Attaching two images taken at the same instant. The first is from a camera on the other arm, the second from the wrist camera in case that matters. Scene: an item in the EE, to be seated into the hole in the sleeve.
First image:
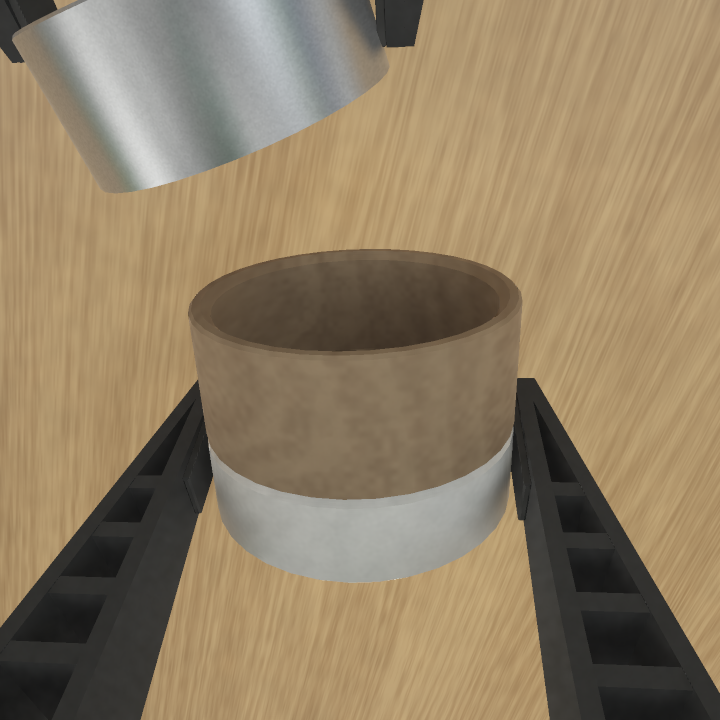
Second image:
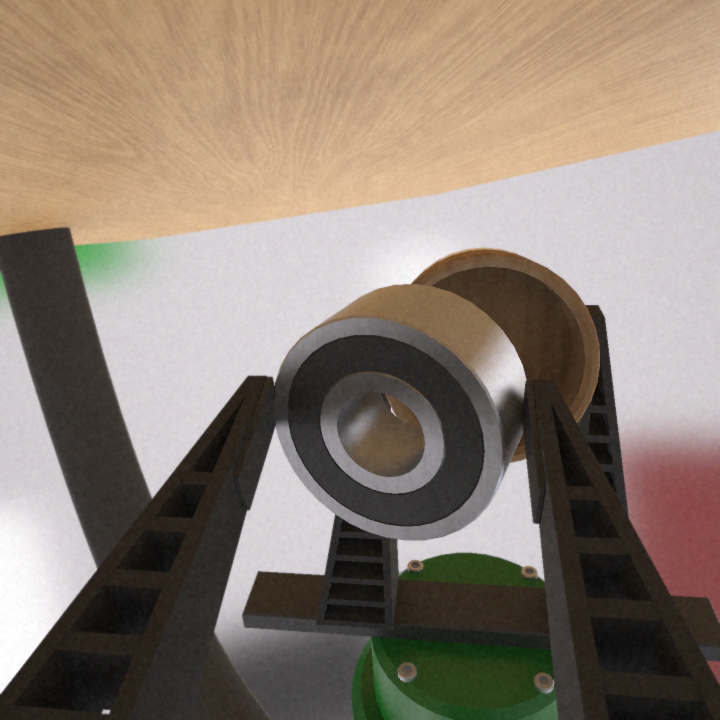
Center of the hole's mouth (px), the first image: (354, 290)
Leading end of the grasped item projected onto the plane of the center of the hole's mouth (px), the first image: (261, 291)
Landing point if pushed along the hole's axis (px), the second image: (423, 363)
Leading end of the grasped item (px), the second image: (418, 390)
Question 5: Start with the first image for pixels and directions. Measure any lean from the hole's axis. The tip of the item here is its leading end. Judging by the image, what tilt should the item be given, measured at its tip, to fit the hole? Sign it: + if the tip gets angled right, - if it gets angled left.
-18°
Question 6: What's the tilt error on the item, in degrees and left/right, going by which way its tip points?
18° right
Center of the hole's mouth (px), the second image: (487, 363)
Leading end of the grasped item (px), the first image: (243, 120)
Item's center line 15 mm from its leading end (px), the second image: (381, 433)
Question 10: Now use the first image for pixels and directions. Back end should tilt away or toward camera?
away
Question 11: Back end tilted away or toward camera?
toward
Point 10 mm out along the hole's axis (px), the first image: (351, 209)
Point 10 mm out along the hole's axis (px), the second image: (490, 375)
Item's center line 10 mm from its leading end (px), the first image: (202, 27)
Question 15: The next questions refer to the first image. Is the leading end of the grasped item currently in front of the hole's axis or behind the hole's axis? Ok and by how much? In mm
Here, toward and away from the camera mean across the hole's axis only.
Behind, 1.9 mm
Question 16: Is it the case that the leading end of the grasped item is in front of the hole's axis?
No
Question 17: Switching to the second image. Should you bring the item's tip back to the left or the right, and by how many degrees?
The left, 17°
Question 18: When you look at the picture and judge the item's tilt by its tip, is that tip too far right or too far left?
The tip is too far right.
